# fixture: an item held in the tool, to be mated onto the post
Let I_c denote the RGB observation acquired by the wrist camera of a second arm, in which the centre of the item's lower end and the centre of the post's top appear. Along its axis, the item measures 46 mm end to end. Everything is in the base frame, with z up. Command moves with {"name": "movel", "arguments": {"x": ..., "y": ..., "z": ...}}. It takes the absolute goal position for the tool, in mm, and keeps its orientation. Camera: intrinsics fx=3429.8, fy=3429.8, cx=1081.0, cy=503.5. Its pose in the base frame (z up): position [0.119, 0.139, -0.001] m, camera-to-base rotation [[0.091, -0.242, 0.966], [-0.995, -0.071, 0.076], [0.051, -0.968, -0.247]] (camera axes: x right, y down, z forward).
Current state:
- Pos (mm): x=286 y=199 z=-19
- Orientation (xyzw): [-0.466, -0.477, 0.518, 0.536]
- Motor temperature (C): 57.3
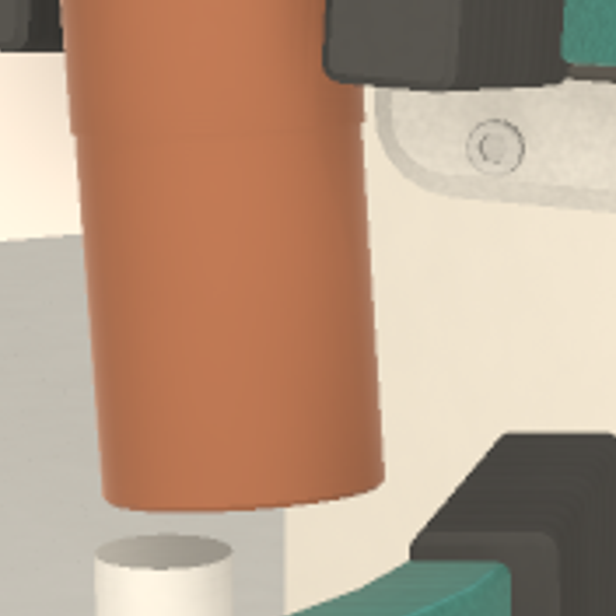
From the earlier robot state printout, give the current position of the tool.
x=286 y=199 z=-19
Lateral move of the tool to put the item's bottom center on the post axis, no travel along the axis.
{"name": "movel", "arguments": {"x": 285, "y": 203, "z": -19}}
